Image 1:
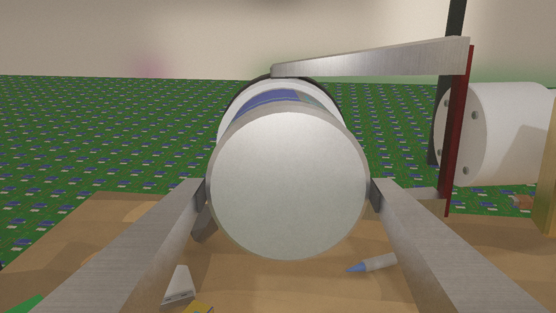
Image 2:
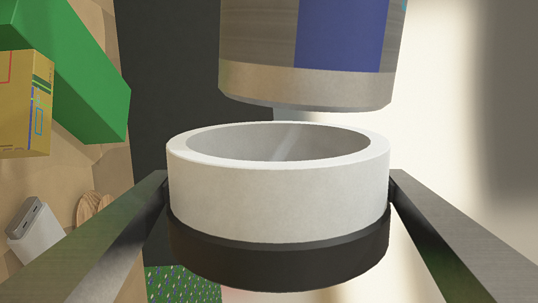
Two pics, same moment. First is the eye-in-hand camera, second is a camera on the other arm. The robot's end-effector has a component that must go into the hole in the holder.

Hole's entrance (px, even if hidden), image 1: (282, 149)
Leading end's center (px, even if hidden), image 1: (282, 142)
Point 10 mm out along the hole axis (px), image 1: (282, 155)
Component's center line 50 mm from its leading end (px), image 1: (285, 168)
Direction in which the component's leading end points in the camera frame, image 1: [-0.02, -0.26, 0.97]
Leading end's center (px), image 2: (302, 98)
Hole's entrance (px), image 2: (277, 137)
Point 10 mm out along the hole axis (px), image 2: (277, 109)
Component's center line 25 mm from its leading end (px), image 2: (310, 19)
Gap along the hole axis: 13.8 mm
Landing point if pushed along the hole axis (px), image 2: (302, 138)
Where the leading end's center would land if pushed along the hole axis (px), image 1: (282, 134)

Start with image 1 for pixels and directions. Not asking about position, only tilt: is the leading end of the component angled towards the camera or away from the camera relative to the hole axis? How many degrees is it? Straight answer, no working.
Away, 5°

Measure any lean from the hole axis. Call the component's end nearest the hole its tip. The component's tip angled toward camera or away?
away

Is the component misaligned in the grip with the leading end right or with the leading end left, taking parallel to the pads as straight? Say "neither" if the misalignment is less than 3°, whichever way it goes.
neither

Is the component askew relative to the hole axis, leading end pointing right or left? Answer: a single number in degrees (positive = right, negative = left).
-2

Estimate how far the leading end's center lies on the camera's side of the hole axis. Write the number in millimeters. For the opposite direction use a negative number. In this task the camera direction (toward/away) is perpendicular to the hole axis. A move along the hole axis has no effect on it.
+8.6

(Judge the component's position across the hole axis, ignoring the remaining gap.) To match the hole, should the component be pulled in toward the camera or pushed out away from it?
Pushed out

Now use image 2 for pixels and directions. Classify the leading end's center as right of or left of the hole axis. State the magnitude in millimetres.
Right, 8.6 mm

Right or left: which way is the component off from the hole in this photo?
It's off to the right.
